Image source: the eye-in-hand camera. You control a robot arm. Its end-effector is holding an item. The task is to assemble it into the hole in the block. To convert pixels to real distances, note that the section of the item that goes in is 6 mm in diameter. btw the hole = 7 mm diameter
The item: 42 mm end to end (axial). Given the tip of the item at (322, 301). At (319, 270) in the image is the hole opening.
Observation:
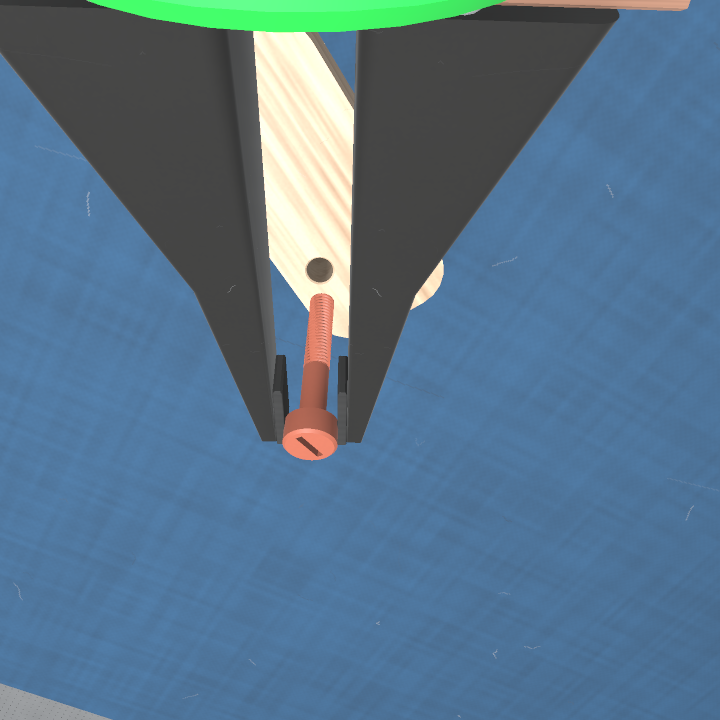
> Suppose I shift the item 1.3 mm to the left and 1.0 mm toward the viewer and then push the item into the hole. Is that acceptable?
Not yet. Swing the item's back end 20.8° toward the viewer, pivoting on its leading end. Then make that move, and guide it straight in.
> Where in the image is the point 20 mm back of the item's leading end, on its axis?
(316, 364)
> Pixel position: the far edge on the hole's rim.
(318, 282)
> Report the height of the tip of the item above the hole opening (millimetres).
16.9
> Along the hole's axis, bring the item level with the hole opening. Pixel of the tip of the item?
(324, 274)
